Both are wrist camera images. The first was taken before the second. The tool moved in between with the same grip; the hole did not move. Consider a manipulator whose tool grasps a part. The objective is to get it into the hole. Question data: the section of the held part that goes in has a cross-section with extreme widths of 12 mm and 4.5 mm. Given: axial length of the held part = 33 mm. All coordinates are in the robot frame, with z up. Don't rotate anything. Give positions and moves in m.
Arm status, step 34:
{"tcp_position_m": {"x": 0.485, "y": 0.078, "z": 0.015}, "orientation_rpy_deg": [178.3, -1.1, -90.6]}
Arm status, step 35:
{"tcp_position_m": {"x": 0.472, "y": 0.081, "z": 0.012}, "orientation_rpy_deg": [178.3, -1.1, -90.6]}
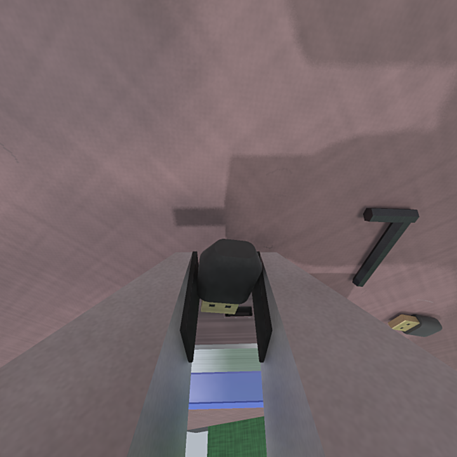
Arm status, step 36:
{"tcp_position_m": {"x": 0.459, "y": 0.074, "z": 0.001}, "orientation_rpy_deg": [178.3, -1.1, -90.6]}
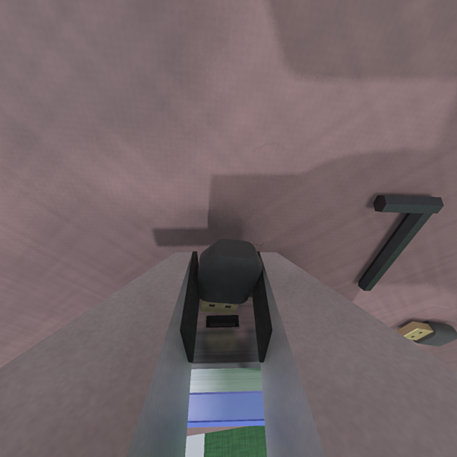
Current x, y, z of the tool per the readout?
{"x": 0.459, "y": 0.074, "z": 0.001}
